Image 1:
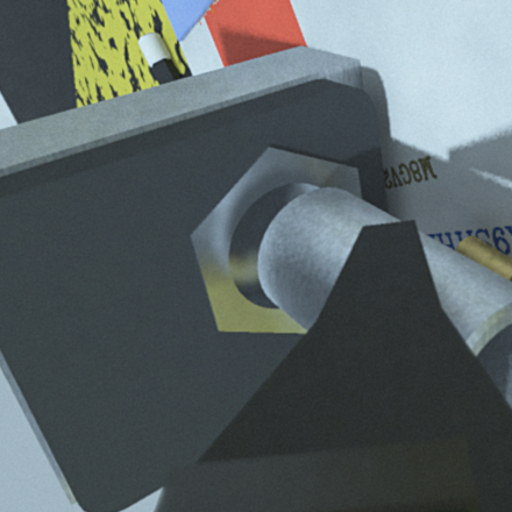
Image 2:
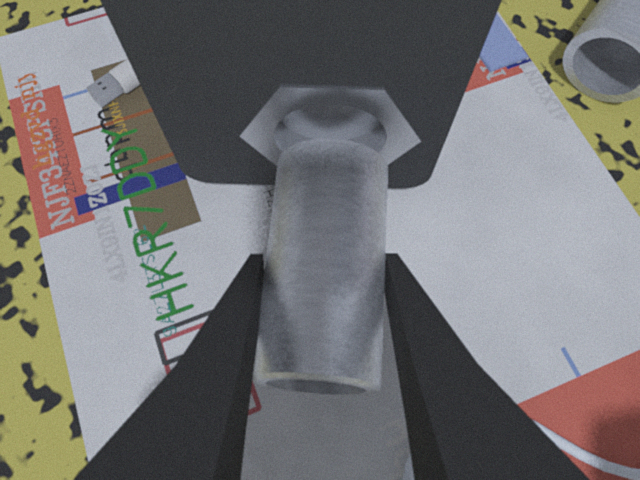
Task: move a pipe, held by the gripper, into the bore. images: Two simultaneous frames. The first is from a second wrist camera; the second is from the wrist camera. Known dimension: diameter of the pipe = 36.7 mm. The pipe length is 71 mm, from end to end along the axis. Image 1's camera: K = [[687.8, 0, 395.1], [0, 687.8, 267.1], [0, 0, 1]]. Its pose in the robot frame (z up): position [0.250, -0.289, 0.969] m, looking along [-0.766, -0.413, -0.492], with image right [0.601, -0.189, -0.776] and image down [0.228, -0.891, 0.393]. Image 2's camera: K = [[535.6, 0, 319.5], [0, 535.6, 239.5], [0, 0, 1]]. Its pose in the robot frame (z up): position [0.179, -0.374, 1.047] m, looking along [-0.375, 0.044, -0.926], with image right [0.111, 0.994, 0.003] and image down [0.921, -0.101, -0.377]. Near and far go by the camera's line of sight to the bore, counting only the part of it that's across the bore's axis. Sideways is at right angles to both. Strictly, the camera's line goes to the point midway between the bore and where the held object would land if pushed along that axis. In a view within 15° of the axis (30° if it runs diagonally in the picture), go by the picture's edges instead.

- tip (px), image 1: (317, 251)
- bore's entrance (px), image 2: (330, 138)
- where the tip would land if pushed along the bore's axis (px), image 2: (333, 144)
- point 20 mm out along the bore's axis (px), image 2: (328, 192)
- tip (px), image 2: (332, 169)
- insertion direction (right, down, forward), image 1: [-0.62, -0.35, 0.70]
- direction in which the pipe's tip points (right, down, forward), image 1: [-0.62, -0.39, 0.68]
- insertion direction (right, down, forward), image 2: [0.03, -0.93, 0.38]

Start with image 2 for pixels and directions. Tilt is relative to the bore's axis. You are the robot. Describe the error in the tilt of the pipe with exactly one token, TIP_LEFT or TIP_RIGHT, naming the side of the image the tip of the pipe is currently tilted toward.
TIP_RIGHT

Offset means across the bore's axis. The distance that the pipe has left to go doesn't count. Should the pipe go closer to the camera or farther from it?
Closer
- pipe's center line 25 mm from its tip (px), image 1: (371, 288)
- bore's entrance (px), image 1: (290, 247)
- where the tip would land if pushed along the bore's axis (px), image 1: (299, 239)
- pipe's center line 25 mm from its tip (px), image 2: (327, 238)
